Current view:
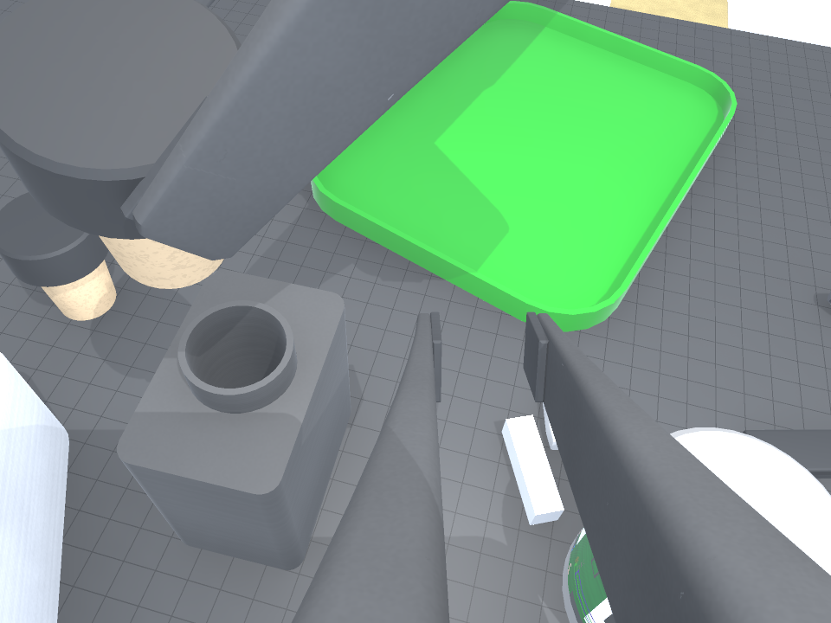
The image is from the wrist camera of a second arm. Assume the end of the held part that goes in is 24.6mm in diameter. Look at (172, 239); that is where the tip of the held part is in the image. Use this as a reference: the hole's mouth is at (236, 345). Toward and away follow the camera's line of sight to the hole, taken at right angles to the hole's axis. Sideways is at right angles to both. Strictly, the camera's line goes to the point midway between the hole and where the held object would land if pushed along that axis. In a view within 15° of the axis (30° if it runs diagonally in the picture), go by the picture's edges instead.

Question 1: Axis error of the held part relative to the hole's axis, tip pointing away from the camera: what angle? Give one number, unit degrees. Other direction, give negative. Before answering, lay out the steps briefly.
If it were straight, the held part would be seen about 45° from end-on
It's seen about 32° from end-on
Its top leans 45 - 32 = 13° nearer to the camera, so its tip points further from the camera
Answer: 13
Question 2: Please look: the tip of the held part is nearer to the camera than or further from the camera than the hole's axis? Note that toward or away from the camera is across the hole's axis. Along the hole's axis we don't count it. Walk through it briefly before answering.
Tip at (172, 239), hole at (236, 345)
Gap along the axis ≈ 46.1 mm
Pushed straight in, it lands at (217, 365)
Its miss has a component of 13.9 px nearer to the camera
Scale that way ≈ 3.29 px/mm
Offset = 13.9 / 3.29 = 4.2 mm
Answer: nearer
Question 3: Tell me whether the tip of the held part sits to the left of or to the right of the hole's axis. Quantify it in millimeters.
left, 5.8 mm
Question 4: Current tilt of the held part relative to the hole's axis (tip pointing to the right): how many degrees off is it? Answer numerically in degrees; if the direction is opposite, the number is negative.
-1
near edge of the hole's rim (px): (250, 385)
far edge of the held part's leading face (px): (158, 194)
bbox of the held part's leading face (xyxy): [113, 192, 229, 288]
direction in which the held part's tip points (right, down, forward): [-0.16, 0.40, 0.90]
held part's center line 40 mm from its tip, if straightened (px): (103, 49)
